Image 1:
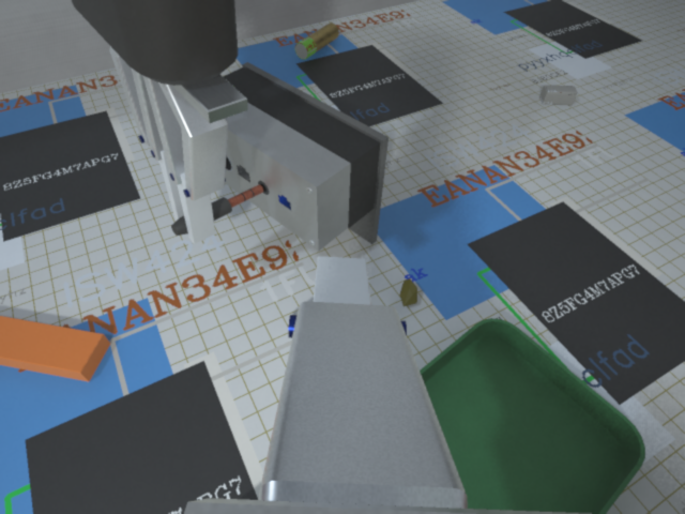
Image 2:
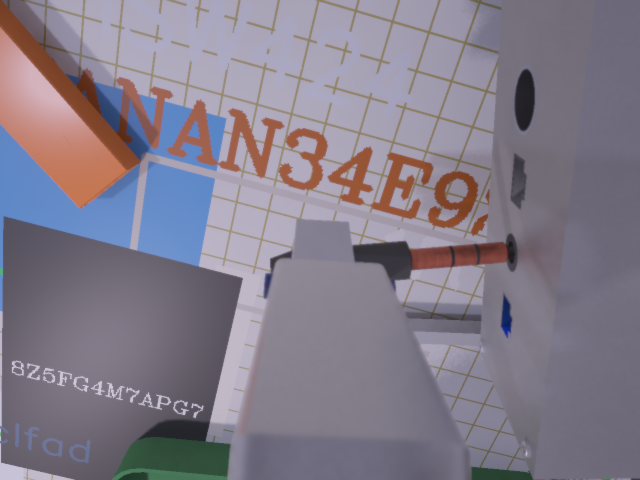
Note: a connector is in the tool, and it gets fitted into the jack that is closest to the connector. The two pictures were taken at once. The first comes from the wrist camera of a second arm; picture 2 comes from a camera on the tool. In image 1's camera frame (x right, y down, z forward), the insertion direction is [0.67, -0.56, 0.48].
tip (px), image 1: (261, 188)
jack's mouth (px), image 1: (263, 187)
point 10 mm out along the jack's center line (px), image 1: (252, 194)
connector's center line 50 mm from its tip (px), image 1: (201, 217)
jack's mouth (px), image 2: (511, 252)
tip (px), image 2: (506, 252)
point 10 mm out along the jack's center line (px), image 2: (477, 254)
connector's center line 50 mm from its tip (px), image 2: (339, 265)
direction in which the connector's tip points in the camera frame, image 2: [1.00, -0.08, 0.06]
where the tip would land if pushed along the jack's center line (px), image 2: (511, 251)
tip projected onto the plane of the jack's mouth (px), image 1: (263, 187)

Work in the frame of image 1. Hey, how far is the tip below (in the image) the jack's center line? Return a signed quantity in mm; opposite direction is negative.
-0.6

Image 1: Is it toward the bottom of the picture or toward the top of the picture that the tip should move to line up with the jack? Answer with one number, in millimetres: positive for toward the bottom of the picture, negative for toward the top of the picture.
0.6

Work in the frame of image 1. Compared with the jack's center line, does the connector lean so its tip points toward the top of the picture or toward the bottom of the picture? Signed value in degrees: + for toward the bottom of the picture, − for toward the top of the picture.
6

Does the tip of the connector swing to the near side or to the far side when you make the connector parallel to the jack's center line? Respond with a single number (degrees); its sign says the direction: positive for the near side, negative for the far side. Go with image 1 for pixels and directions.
5

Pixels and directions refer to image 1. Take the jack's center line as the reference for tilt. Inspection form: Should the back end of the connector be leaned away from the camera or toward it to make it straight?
The back end should be leaned 5° away from the camera.
